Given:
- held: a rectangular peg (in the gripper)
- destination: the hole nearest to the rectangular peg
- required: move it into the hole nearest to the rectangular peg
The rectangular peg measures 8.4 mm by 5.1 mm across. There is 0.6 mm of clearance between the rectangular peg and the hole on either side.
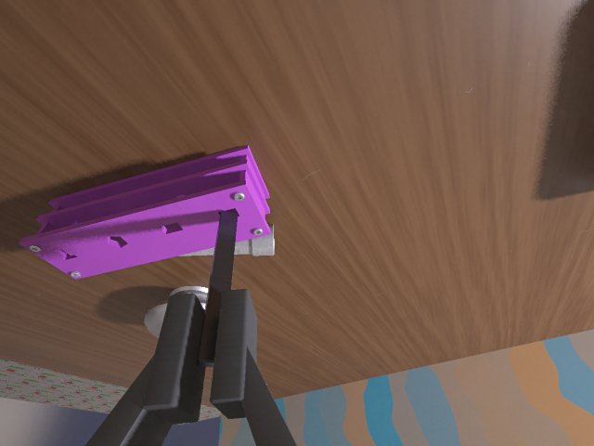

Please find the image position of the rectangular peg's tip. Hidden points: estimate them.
[228, 214]
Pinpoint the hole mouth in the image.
[228, 214]
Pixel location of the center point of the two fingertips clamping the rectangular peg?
[216, 307]
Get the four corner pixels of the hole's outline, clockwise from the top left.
[217, 212], [235, 208], [239, 216], [222, 220]
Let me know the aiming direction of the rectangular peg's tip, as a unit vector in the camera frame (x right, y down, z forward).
[-0.07, -0.69, 0.72]
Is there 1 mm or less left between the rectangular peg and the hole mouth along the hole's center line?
Yes
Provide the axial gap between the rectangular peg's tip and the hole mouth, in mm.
0.3 mm
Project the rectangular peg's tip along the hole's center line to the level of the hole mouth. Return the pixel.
[229, 214]
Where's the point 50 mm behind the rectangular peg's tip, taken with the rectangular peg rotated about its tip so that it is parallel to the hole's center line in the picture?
[219, 303]
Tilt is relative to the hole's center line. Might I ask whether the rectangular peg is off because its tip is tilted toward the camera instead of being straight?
No
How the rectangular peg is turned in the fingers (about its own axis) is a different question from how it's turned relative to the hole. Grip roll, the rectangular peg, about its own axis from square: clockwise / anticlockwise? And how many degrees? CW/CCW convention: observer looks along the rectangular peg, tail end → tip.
Clockwise, 25°
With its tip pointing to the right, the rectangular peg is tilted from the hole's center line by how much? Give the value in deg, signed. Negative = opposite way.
1
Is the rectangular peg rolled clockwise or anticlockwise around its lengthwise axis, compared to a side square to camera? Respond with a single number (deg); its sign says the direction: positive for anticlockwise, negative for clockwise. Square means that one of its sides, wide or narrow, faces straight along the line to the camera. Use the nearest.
-9
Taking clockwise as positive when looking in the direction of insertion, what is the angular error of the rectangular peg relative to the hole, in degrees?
38°
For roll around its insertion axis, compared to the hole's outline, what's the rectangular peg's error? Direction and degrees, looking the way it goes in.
Clockwise 38°
